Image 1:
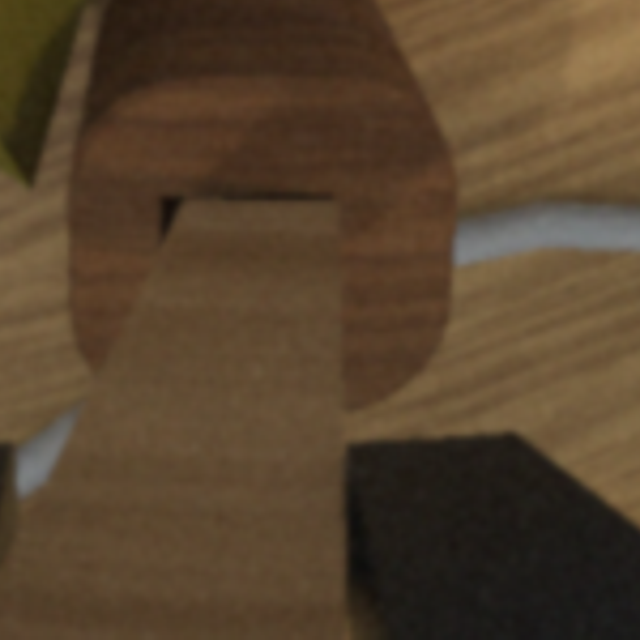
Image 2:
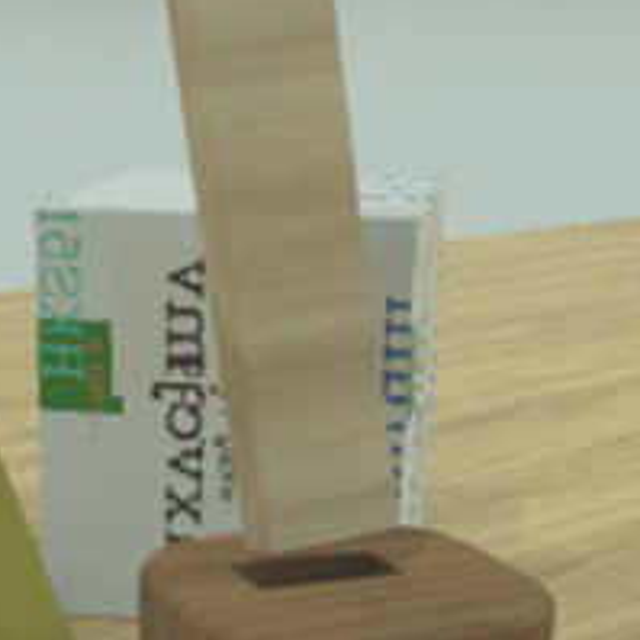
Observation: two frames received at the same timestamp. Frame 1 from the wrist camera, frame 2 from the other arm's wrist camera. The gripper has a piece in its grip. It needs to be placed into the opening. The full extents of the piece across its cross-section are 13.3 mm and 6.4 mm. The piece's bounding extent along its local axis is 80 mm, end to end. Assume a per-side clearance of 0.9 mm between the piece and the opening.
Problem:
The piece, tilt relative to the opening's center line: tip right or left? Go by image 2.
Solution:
right
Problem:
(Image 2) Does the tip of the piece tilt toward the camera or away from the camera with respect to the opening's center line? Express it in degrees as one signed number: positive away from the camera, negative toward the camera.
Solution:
-7
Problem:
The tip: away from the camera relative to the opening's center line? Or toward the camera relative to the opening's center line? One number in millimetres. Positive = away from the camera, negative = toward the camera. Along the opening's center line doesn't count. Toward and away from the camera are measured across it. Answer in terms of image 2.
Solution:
1.8
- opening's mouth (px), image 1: (245, 237)
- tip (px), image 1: (260, 235)
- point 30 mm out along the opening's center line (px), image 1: (263, 408)
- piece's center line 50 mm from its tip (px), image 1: (216, 446)
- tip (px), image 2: (322, 537)
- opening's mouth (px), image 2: (316, 569)
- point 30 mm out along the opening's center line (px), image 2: (329, 244)
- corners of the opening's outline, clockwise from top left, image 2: (225, 565), (368, 550), (408, 574), (260, 590)
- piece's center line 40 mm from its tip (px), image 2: (263, 98)
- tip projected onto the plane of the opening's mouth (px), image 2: (321, 564)
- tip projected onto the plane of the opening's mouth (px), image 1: (259, 222)
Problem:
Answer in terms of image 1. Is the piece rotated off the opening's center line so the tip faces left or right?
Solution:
right
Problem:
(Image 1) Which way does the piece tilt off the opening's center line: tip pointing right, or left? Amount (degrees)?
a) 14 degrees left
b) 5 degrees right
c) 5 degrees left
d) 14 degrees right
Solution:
b
